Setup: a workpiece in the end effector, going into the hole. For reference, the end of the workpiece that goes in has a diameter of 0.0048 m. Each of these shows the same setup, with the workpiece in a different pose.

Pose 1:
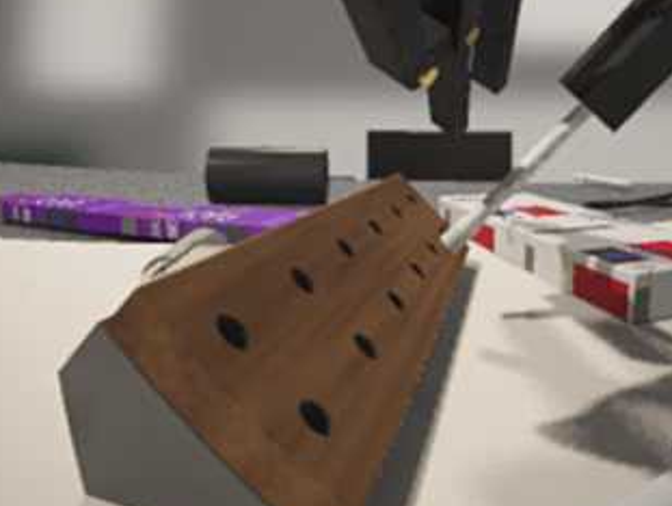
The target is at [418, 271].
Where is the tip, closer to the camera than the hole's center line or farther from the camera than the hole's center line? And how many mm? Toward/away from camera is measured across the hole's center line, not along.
4 mm farther
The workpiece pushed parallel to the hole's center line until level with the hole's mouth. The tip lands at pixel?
[422, 269]

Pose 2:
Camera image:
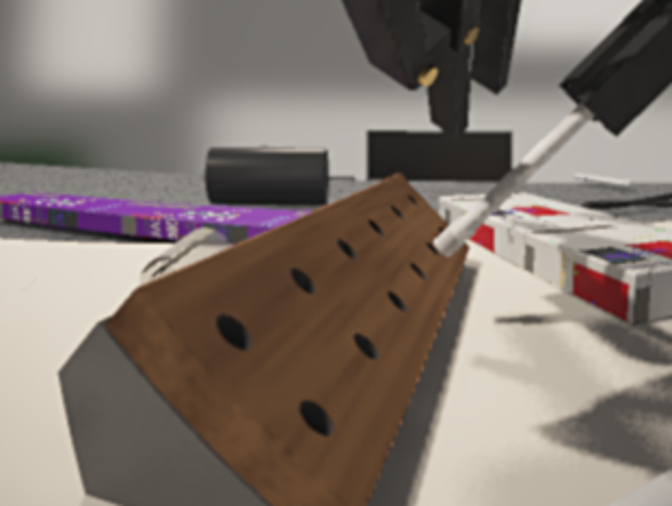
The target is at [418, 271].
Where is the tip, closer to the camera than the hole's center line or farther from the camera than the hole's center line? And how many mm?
0 mm
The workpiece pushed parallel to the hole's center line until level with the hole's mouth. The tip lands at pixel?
[418, 271]

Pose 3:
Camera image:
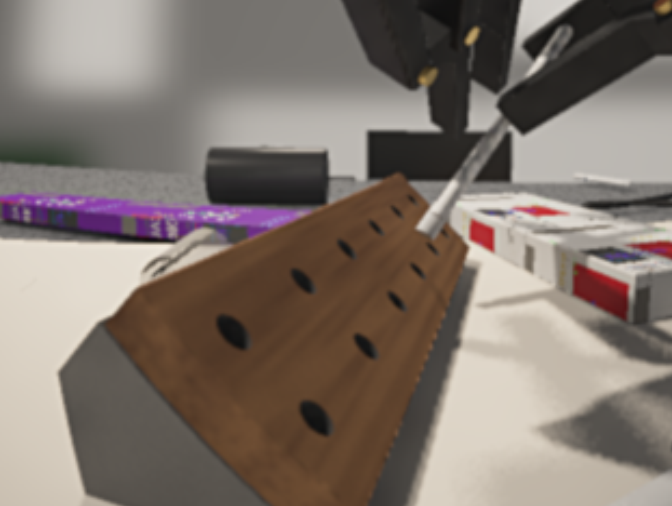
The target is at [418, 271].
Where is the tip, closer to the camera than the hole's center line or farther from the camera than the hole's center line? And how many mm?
9 mm farther
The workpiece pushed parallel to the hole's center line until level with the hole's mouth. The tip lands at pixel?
[411, 247]

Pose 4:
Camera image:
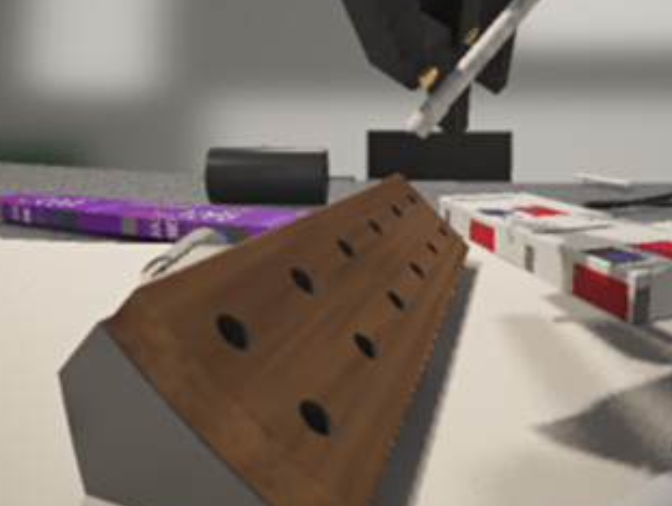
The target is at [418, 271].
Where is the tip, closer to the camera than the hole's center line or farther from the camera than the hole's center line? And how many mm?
6 mm closer
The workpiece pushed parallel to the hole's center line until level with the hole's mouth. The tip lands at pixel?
[341, 203]

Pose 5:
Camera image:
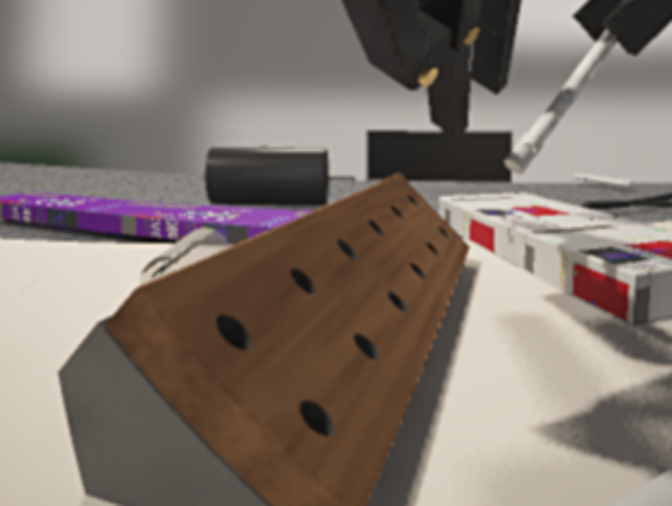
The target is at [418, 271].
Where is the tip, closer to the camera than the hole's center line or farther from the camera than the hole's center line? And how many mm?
1 mm closer
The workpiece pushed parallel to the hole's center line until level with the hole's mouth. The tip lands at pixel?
[410, 265]

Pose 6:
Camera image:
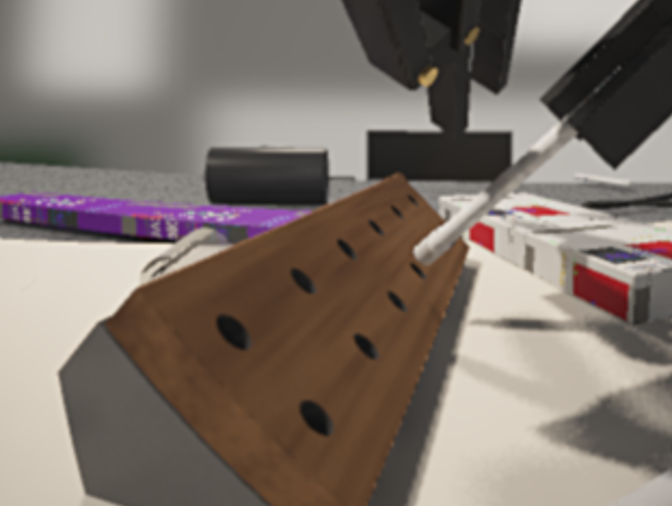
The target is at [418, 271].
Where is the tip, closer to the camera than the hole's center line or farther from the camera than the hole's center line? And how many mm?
1 mm closer
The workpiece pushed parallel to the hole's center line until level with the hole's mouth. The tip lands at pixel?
[412, 266]

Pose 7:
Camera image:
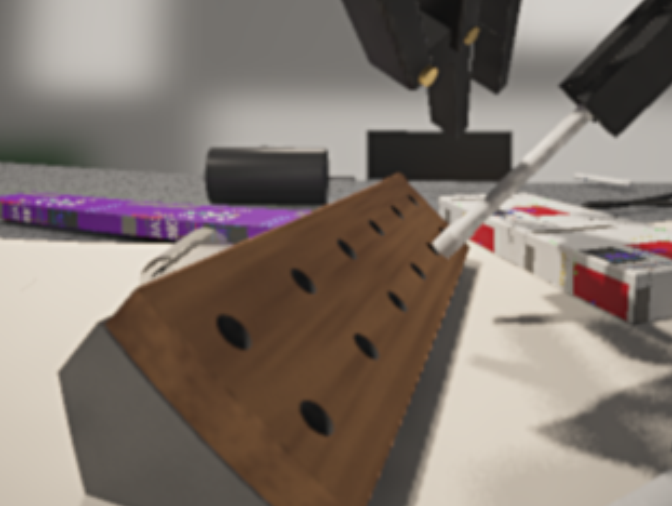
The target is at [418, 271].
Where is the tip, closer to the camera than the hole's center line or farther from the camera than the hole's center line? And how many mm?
0 mm
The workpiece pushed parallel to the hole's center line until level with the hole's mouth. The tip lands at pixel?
[418, 271]

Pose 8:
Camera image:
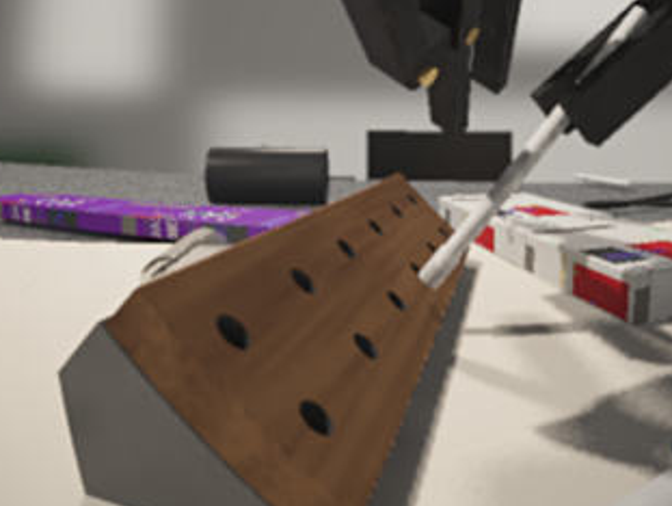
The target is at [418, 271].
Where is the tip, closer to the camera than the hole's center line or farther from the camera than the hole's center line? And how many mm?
6 mm closer
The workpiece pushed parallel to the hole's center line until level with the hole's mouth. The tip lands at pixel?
[421, 286]
